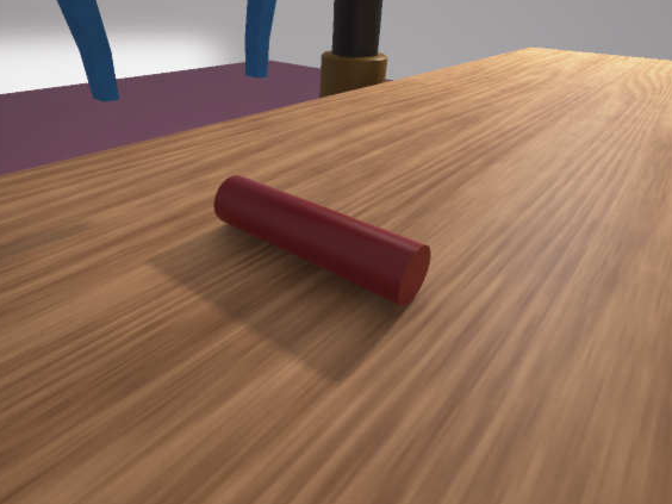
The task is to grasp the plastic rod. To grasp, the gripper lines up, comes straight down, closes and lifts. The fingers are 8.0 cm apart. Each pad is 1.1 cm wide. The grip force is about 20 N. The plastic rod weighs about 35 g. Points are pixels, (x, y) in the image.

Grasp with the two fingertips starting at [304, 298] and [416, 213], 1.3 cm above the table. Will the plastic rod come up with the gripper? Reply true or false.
true
